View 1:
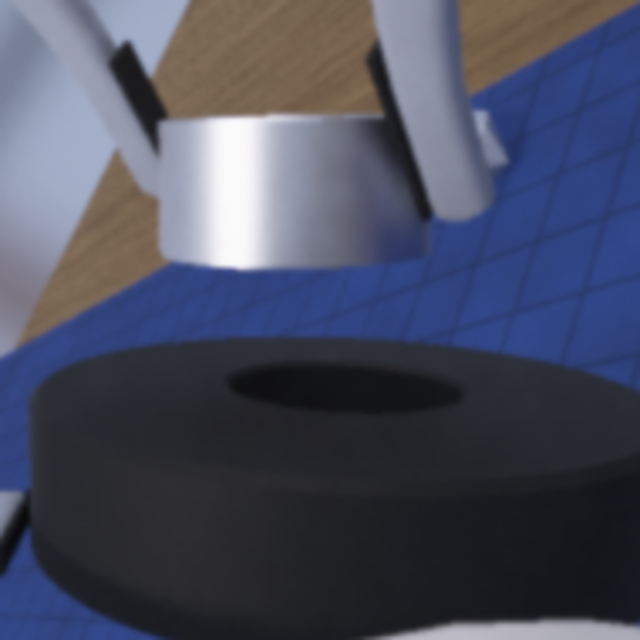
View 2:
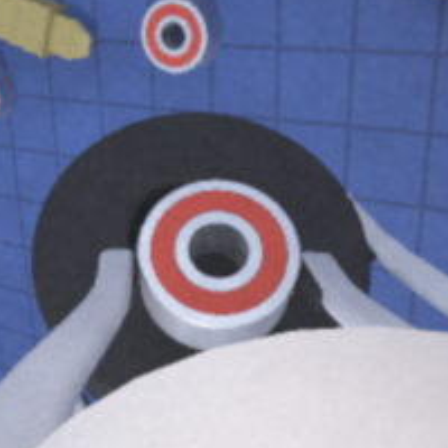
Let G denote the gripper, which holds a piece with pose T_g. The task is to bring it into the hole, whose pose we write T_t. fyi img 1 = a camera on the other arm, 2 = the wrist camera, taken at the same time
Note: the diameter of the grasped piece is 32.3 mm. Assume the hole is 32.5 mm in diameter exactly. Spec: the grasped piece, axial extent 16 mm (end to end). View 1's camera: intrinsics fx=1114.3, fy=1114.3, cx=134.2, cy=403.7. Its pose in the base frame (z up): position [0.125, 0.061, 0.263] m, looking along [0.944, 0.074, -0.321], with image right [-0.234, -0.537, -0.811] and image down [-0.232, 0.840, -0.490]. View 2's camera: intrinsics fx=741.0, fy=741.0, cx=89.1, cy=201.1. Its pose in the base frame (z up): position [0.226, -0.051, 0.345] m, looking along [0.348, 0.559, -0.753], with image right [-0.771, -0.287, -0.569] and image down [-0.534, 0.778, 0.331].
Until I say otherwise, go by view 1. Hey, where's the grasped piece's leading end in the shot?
(293, 252)
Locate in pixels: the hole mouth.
(344, 383)
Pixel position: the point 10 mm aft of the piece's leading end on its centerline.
(294, 168)
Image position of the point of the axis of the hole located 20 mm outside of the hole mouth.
(352, 241)
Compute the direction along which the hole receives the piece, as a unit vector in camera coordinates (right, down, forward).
[-0.01, 0.97, 0.24]
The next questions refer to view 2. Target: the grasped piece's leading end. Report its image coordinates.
(213, 278)
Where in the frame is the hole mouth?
(192, 235)
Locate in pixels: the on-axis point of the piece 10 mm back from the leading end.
(216, 261)
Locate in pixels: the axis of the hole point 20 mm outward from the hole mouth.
(197, 197)
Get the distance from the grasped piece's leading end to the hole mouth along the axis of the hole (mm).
20 mm
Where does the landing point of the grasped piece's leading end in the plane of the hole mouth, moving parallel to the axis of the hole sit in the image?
(207, 310)
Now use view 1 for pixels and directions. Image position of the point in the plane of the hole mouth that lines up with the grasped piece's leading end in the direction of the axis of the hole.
(287, 414)
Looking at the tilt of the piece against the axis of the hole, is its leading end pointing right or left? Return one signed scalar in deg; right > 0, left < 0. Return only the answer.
1
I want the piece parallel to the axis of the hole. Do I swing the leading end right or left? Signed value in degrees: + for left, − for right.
1
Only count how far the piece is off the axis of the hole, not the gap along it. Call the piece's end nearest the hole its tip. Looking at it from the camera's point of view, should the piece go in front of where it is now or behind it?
behind
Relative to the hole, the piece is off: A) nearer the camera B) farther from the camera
A
